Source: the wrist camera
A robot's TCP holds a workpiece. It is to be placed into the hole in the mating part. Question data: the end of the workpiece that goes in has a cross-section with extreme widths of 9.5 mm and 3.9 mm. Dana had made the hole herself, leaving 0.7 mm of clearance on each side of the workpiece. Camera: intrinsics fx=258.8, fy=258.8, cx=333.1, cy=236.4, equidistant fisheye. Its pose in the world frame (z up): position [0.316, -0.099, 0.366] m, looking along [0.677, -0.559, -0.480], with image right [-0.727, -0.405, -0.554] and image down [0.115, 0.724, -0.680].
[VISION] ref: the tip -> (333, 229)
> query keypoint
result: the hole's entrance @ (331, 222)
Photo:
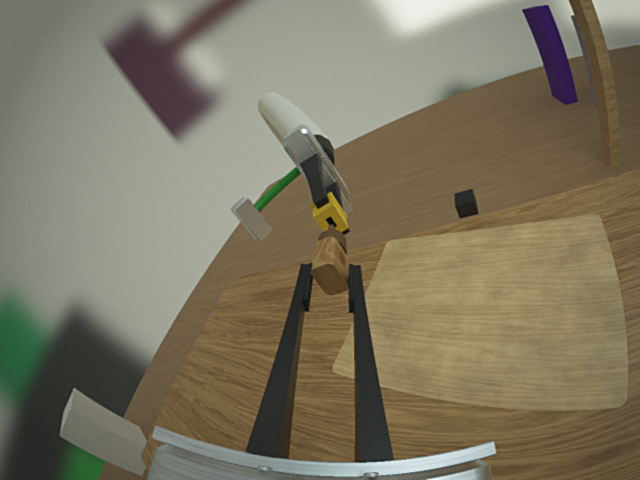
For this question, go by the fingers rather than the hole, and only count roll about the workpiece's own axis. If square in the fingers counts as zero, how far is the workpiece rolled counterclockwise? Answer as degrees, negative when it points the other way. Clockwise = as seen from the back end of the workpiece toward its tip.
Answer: 27.4
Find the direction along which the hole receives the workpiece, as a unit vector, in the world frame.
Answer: [0.61, -0.79, -0.03]
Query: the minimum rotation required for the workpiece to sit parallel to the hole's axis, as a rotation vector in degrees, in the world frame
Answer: [0, 0, 9]
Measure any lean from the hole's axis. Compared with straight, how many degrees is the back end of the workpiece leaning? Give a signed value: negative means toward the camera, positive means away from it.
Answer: +3.4°
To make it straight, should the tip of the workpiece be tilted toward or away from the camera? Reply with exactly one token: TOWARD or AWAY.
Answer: AWAY
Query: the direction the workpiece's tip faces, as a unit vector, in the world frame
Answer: [0.47, -0.88, -0.03]
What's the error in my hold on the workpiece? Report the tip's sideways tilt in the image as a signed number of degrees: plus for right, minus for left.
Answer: 8.7°
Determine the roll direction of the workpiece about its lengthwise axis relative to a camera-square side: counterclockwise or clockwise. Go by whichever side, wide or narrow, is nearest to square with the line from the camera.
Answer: Counterclockwise
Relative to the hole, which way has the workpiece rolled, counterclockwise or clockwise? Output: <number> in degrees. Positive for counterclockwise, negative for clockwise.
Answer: -3.7
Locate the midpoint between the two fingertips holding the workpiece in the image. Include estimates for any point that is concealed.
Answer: (330, 270)
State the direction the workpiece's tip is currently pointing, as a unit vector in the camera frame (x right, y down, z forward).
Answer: [0.03, -0.56, 0.83]
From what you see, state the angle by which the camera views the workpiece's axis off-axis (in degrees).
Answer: 32.6 degrees
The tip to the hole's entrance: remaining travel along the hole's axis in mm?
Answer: 11.2 mm
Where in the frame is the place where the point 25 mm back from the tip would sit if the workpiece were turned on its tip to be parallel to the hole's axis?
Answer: (337, 245)
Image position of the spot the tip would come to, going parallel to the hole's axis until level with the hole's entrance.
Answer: (331, 222)
